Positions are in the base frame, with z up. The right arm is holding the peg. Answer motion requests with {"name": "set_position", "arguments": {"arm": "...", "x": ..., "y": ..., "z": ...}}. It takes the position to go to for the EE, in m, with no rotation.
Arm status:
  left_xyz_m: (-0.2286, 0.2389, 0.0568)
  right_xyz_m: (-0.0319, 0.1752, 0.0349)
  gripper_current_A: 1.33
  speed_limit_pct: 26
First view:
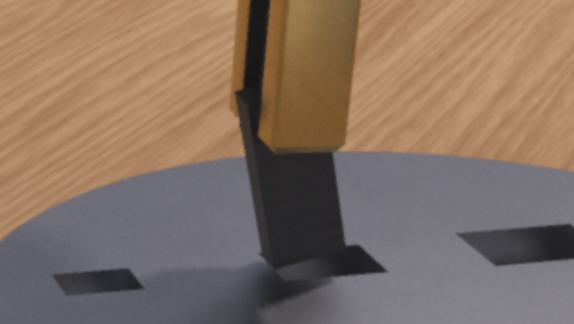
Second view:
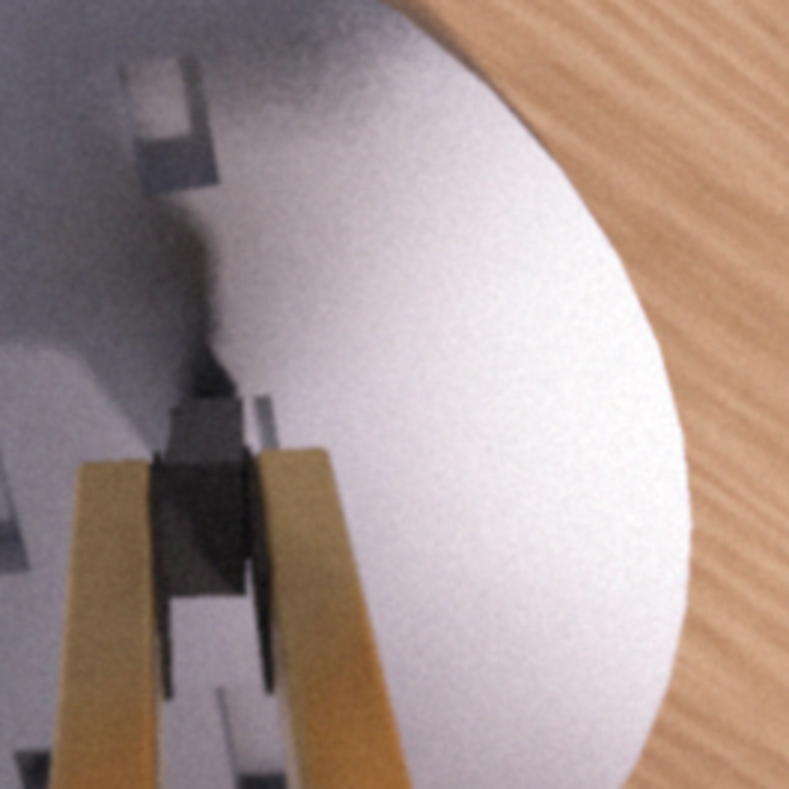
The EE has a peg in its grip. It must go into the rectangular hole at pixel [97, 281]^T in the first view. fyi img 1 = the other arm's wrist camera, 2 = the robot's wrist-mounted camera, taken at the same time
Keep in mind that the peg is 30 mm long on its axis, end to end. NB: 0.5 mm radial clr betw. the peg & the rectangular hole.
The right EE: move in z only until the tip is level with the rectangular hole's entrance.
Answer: {"name": "set_position", "arguments": {"arm": "right", "x": -0.0319, "y": 0.1752, "z": 0.0318}}
